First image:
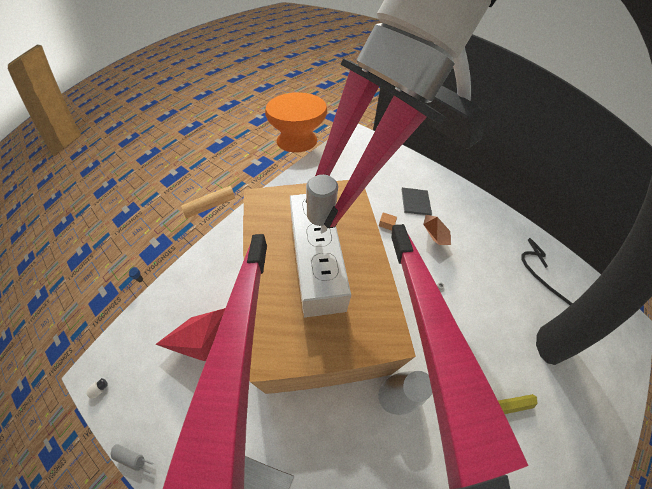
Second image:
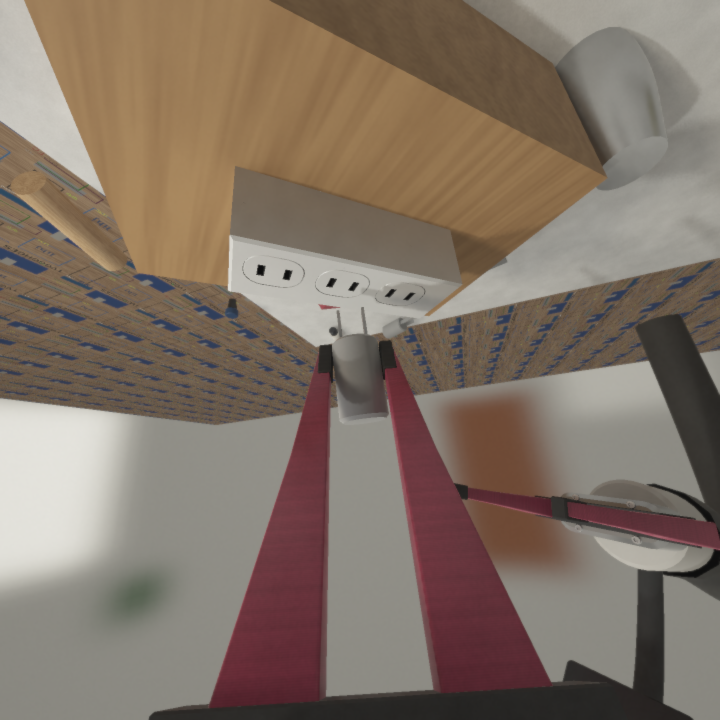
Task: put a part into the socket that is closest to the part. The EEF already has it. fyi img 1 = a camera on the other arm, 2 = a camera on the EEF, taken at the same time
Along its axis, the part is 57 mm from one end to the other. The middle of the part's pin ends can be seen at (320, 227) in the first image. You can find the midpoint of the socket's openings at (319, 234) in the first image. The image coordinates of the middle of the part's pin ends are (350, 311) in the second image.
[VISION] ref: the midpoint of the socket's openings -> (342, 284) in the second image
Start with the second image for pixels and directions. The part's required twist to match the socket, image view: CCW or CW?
CW

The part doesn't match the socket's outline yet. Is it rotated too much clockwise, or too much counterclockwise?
It's rotated too much counterclockwise.

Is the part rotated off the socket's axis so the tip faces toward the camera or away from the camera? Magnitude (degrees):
1° toward

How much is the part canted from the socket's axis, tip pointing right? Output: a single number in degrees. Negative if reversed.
-3

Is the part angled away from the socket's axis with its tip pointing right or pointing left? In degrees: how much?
3° left

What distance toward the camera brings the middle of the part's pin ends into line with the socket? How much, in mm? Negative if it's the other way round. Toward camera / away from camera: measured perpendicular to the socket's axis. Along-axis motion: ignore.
1

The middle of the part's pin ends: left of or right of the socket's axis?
right

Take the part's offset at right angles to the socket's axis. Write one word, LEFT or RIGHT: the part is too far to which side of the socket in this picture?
RIGHT
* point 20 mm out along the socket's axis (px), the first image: (319, 221)
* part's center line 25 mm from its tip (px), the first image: (321, 210)
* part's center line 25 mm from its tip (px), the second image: (356, 355)
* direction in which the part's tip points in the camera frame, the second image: [-0.12, -0.95, 0.30]
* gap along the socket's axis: 16 mm
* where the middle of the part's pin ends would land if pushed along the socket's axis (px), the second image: (348, 285)
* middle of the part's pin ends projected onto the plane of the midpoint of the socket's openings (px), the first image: (319, 237)

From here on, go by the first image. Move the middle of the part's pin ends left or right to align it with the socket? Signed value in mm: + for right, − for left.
-1
